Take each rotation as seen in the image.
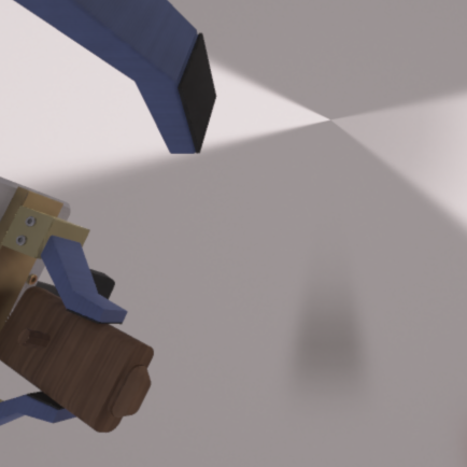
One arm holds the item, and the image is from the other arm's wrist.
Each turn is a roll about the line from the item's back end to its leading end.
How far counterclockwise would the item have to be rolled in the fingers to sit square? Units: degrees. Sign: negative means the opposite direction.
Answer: +6

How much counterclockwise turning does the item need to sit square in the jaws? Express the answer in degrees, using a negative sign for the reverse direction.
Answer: +6
